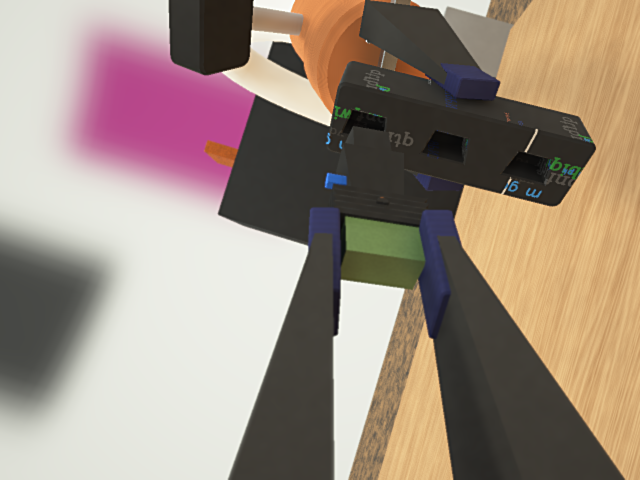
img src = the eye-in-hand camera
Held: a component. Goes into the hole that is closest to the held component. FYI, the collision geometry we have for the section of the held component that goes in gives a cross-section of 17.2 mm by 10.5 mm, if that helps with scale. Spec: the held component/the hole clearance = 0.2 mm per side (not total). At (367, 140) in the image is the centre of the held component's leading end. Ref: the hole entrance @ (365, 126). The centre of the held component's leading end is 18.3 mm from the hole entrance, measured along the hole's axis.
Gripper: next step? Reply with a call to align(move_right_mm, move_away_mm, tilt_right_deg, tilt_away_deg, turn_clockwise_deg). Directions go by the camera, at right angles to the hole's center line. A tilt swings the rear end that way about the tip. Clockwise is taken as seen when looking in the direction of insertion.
align(-1.8, 3.8, -10, -1, -1)
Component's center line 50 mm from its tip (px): (376, 230)
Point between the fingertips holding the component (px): (378, 232)
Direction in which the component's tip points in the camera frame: [0.02, -0.68, 0.73]
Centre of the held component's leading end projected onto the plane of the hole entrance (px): (371, 119)
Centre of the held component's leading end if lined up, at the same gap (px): (360, 148)
